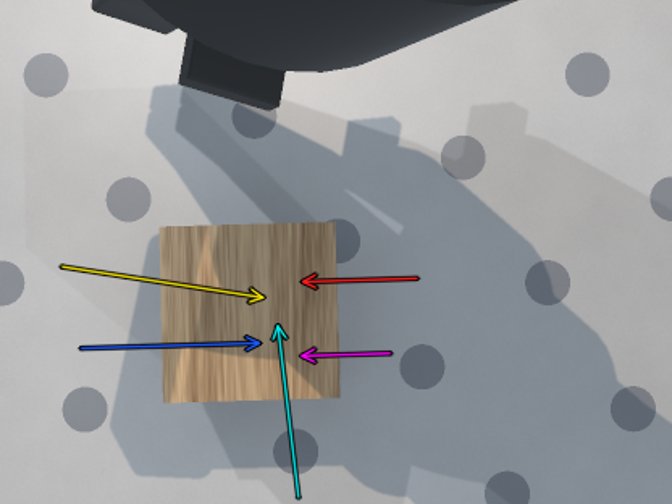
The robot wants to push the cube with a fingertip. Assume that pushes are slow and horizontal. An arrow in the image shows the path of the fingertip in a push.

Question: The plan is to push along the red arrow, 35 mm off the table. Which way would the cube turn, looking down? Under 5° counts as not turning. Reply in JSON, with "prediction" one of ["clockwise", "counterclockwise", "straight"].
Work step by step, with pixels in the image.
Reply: The push goes from (417, 278) to (302, 281).
In the image, it goes mostly left.
The center of mass is at (258, 313). Projected to the push's height, it's at (254, 312).
The push's line passes above the center of mass.
Pushing left, above the center of mass, turns it counterclockwise.
Answer: {"prediction": "counterclockwise"}
